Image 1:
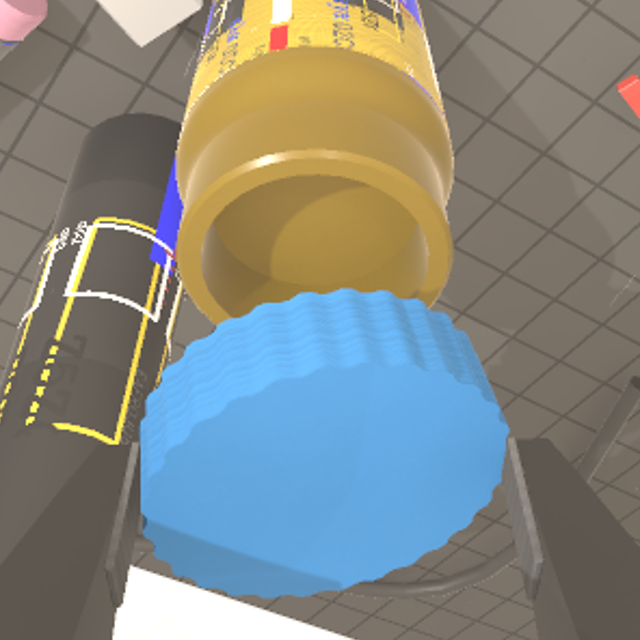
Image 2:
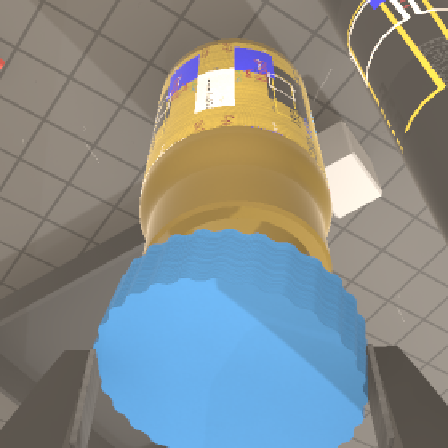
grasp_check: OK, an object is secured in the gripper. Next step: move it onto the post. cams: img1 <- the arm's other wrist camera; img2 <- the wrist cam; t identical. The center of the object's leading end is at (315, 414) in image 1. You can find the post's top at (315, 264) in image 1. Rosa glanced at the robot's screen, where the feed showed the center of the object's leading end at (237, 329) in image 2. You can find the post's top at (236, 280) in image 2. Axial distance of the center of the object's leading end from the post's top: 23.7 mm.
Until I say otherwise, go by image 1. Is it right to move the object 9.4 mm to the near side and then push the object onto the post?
No. Swing the object's rear end 11° left, pivoting on its leading end. Then make that move, and push it straight on.
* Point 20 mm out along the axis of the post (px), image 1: (314, 355)
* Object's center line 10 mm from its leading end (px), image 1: (328, 471)
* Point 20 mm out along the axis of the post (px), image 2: (237, 345)
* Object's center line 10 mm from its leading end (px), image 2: (229, 369)
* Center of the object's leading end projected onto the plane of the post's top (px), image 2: (236, 251)
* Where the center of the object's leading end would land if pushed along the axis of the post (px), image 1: (316, 303)
